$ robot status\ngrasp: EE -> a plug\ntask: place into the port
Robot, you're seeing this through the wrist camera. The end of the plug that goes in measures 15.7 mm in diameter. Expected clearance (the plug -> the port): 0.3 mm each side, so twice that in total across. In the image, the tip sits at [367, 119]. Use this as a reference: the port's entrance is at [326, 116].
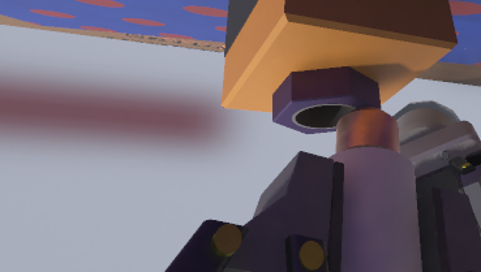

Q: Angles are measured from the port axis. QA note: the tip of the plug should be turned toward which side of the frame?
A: Left
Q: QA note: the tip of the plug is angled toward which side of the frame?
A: Right
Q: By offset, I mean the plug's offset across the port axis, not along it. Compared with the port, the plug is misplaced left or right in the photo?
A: Right
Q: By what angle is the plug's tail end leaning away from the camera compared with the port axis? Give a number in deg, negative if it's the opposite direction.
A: -13
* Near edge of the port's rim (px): [325, 105]
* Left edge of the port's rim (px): [295, 119]
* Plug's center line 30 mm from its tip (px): [368, 243]
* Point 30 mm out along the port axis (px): [332, 248]
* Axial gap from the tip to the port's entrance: 1.4 mm
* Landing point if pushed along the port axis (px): [367, 113]
